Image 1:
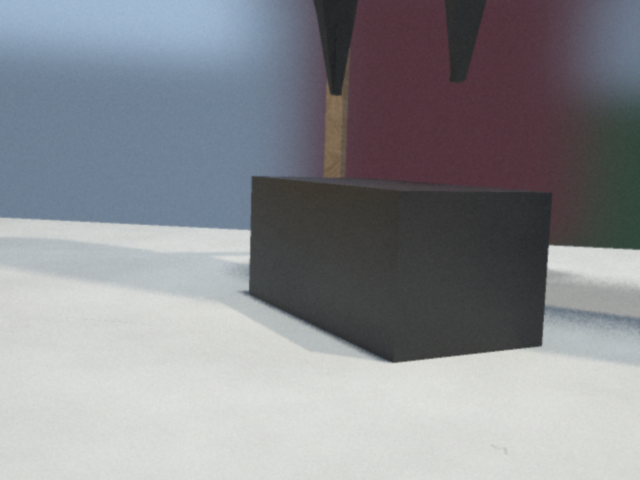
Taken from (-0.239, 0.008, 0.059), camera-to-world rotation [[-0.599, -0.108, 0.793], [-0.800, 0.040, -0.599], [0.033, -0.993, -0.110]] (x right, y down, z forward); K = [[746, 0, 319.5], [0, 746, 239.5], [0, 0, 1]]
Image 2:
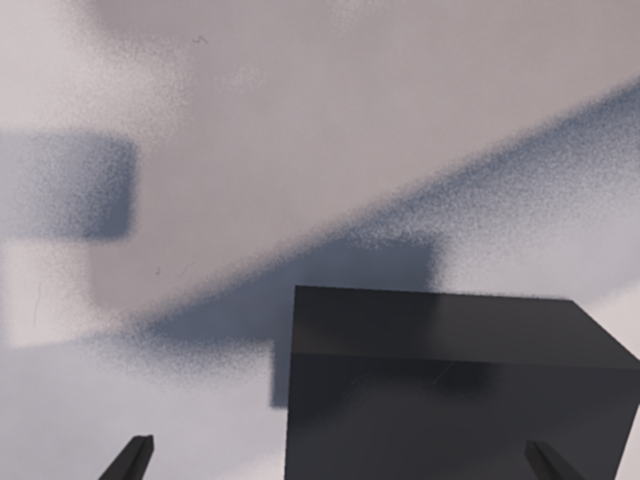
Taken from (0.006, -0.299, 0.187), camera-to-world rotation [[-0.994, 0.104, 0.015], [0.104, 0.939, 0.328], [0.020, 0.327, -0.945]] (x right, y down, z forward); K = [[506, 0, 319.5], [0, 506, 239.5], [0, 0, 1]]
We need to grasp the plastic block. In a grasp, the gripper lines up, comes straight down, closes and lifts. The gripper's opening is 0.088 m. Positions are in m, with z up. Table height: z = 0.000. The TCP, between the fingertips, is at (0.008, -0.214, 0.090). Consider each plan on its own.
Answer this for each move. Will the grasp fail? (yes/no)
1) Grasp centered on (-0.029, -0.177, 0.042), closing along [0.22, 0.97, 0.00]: no
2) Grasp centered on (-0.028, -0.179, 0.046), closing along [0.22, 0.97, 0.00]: no
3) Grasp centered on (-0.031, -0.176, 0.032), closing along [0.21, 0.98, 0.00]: no
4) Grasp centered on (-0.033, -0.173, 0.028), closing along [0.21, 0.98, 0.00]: no
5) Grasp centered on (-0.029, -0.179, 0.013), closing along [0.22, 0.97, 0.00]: no
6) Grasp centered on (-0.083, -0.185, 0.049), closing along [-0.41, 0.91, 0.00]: yes
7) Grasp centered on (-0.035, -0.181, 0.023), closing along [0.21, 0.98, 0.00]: no
